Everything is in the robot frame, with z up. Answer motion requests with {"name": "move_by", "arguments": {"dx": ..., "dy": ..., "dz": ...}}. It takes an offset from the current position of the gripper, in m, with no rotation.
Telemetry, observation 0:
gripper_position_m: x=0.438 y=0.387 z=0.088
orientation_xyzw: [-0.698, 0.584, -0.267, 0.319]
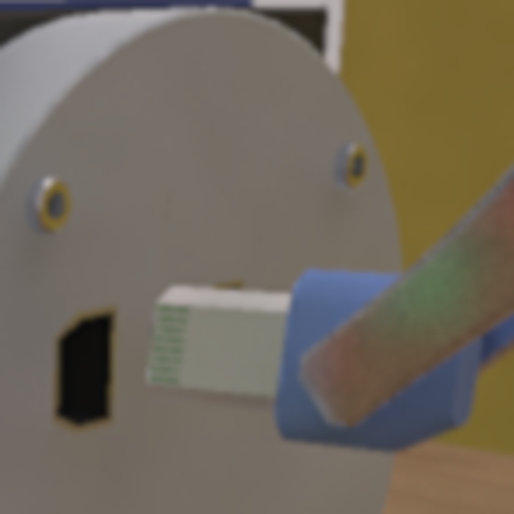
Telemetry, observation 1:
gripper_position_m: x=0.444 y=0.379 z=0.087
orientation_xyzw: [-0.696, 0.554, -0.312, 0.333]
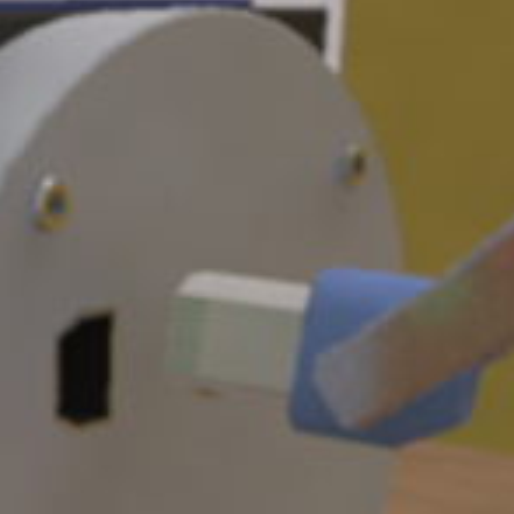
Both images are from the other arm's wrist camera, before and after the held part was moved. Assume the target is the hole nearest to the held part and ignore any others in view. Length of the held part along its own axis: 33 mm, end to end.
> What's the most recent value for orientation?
[-0.696, 0.554, -0.312, 0.333]
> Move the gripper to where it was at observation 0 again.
{"name": "move_by", "arguments": {"dx": -0.006, "dy": 0.008, "dz": 0.001}}
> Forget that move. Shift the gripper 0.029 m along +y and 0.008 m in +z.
{"name": "move_by", "arguments": {"dx": 0.000, "dy": 0.029, "dz": 0.008}}
